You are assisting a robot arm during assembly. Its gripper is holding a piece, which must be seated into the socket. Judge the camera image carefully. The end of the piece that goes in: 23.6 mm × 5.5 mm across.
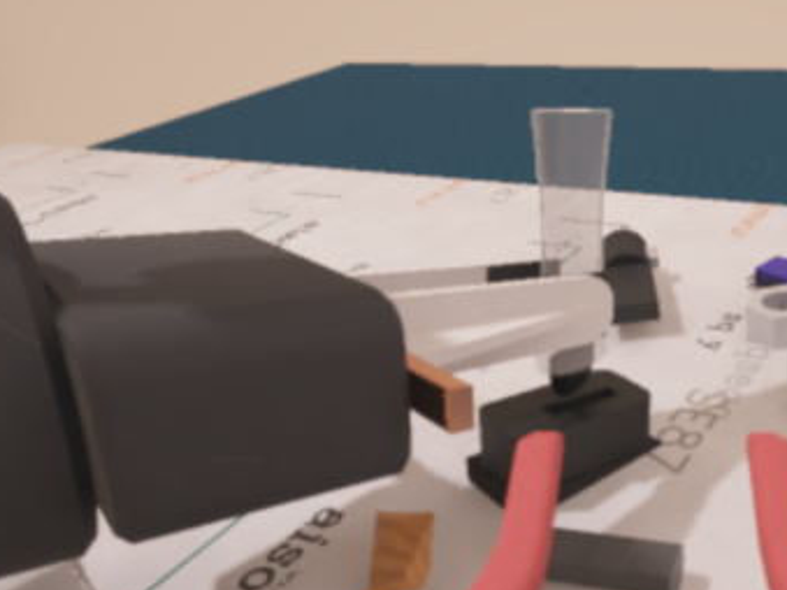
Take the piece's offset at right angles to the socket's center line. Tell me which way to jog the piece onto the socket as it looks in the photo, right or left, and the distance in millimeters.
Right, 2.6 millimeters
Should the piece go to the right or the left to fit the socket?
It should go to the right.
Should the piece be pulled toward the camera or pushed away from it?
pulled
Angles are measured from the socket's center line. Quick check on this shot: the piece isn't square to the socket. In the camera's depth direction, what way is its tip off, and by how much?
Toward the camera, 7.0°
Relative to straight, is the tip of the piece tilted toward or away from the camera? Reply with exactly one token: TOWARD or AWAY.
TOWARD
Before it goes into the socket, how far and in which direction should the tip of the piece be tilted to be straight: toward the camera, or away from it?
7.0° away from the camera
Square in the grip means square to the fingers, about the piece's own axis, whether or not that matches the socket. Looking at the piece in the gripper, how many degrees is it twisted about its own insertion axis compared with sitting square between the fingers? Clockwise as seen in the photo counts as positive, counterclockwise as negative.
-31.9°
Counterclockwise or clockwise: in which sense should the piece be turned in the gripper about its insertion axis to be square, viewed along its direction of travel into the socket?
Clockwise
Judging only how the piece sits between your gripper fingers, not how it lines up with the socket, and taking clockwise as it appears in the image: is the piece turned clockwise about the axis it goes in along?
No
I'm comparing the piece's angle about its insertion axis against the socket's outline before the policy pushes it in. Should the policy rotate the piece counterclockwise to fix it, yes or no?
No.
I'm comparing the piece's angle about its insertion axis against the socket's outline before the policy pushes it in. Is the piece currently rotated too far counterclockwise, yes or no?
Yes.
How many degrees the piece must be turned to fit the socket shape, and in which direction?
31.9° clockwise
